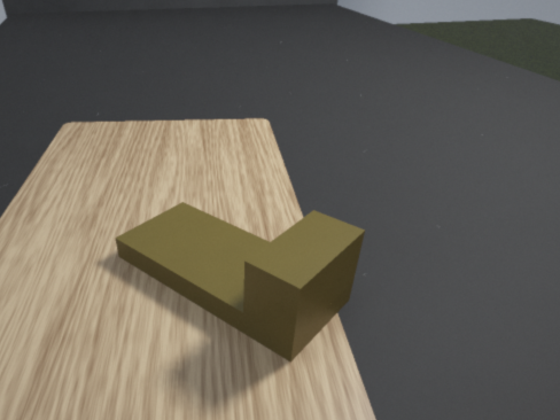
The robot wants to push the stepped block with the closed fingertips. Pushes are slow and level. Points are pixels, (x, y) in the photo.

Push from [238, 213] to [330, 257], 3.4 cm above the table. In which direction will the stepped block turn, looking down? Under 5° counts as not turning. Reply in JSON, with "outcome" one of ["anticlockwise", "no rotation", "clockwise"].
{"outcome": "clockwise"}
